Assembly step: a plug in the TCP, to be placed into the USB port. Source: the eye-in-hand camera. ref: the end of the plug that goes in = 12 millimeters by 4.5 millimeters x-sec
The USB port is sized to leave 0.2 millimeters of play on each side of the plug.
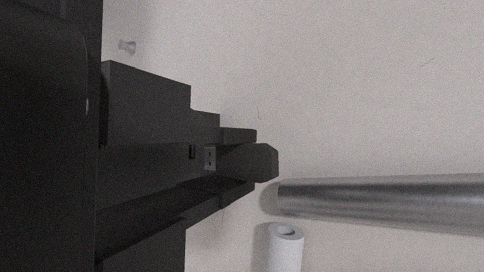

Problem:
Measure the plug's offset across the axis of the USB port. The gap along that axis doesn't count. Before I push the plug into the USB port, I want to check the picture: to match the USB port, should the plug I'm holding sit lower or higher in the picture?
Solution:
higher
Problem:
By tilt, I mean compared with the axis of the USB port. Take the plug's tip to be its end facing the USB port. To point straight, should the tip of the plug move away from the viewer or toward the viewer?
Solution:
toward
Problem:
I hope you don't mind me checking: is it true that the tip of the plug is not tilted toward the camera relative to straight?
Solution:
Yes
